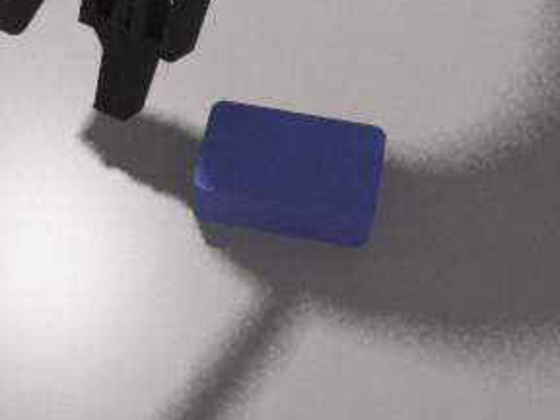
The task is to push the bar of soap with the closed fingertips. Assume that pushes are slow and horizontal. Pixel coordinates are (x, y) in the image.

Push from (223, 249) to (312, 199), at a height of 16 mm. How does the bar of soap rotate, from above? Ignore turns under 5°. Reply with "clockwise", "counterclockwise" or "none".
counterclockwise
